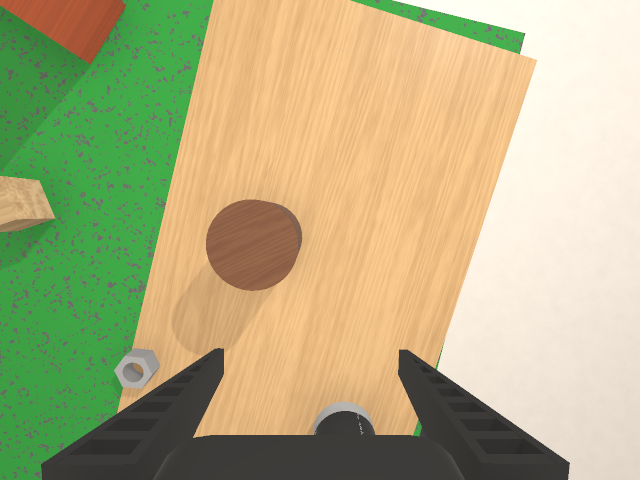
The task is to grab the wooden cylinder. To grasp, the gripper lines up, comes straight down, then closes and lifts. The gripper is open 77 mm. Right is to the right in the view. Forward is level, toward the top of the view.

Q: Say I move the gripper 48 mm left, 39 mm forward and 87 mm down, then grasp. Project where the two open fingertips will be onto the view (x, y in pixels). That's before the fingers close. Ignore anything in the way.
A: (190, 248) and (298, 249)

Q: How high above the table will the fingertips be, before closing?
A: 88 mm

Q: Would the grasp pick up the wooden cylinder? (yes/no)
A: no

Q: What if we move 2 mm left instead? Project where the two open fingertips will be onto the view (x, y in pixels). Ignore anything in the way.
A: (218, 361) and (393, 361)

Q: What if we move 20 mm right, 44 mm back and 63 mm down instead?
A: (285, 377) and (400, 377)

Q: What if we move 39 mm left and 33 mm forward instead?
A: (128, 287) and (310, 289)

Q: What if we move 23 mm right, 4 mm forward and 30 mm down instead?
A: (282, 325) and (424, 326)

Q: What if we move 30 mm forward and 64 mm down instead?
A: (252, 266) and (372, 267)

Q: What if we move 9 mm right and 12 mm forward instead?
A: (244, 333) and (419, 335)

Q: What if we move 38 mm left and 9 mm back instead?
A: (137, 382) and (313, 382)

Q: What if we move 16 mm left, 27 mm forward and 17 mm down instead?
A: (199, 290) and (358, 291)
